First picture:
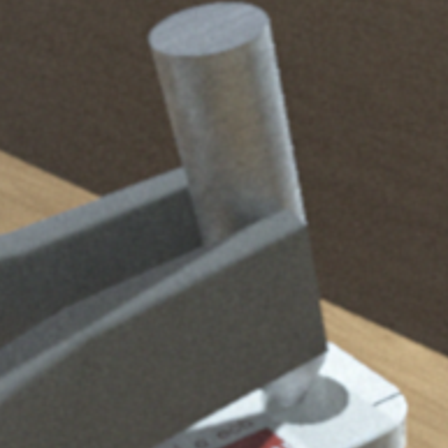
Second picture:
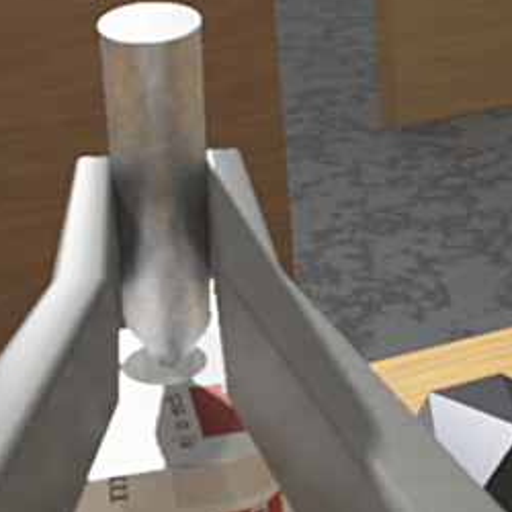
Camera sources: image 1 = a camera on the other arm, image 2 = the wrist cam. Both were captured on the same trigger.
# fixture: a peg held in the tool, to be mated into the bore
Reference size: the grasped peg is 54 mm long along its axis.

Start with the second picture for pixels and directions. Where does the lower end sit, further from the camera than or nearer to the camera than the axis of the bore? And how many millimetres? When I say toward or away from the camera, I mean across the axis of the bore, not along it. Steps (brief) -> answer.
The second picture: lower end at (171, 359), bore at (164, 362)
The first picture: lower end at (291, 397), bore at (304, 398)
Let g be the gap along the axis, d the offset away from the second picture's camera, and s the offset to the right in the second picture
s ≈ 1.1 mm
In the second picture it looks 0.3 mm out along the axis: 0.87 g + 0.49 d = 0.3
In the first picture it looks -1.8 mm across the axis (right is positive): 0.87 d + 0.5 s = -1.8
Solving: g = 1.9 mm, d = -2.7 mm
So: Nearer, 2.7 mm
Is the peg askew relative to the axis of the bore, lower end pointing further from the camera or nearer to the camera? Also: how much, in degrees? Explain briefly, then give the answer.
If it were straight, the peg would be seen about 61° from end-on
It's seen about 51° from end-on
Its tail end leans 61 - 51 = 10° nearer to the camera, so its lower end points further from the camera
So: Further, 10°
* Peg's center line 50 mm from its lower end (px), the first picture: (216, 66)
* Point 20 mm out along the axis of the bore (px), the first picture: (299, 277)
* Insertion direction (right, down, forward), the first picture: [0.00, 0.79, 0.61]
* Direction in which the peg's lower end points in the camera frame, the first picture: [0.12, 0.70, 0.70]
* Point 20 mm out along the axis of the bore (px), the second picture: (150, 242)
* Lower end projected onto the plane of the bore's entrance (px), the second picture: (172, 371)
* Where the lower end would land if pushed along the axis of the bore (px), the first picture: (291, 408)
